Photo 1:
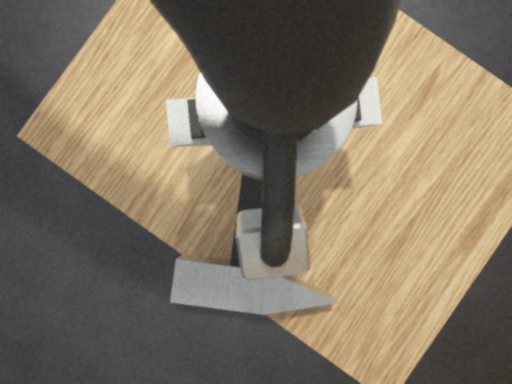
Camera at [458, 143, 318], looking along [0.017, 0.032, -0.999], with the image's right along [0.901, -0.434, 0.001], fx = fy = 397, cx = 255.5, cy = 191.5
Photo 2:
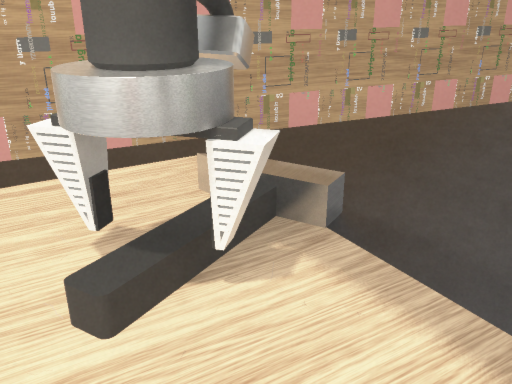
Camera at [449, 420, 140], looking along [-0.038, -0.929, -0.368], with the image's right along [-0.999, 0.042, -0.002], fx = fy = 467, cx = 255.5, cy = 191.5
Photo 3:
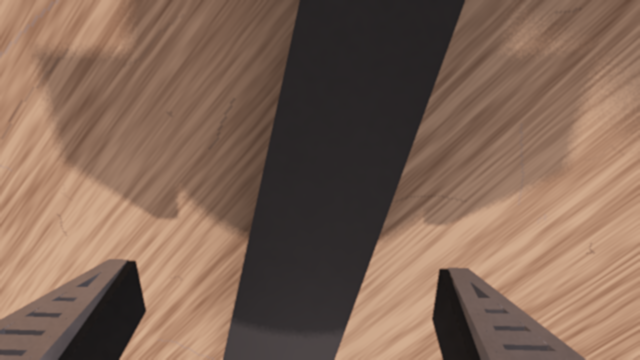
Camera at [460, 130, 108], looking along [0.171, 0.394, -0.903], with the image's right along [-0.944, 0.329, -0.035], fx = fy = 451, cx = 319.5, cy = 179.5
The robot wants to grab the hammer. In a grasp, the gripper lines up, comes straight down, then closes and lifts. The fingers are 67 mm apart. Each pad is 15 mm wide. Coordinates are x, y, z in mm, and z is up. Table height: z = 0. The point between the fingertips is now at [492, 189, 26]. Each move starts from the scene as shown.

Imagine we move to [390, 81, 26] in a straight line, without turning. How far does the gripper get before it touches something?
About 86 mm

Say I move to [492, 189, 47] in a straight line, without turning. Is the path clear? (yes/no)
yes
